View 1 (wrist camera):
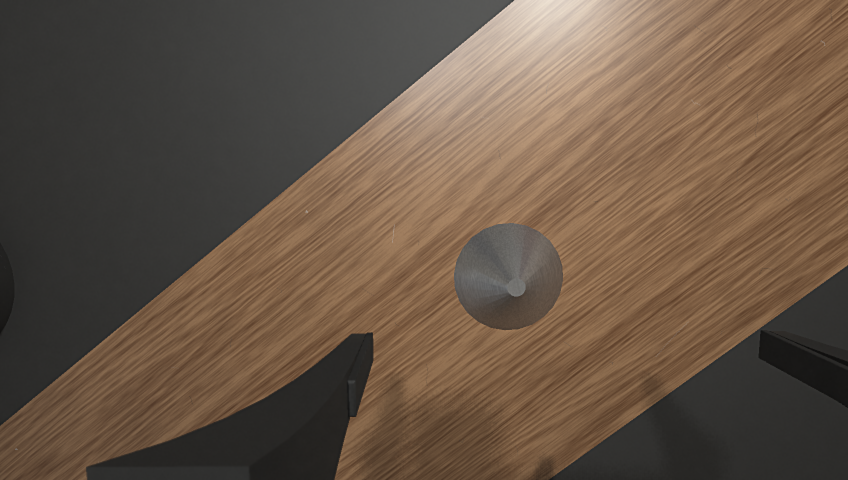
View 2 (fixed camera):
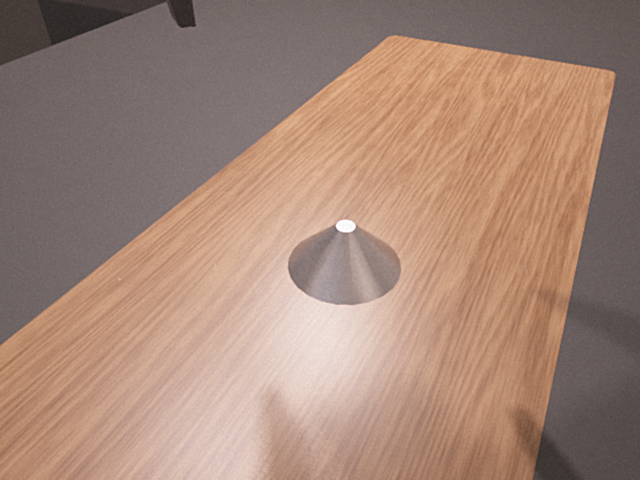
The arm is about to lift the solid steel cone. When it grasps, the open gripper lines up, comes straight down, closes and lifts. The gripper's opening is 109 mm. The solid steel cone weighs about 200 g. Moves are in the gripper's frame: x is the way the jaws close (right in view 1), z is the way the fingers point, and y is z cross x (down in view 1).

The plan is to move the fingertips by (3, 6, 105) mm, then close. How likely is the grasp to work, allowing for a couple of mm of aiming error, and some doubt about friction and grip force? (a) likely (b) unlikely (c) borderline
b
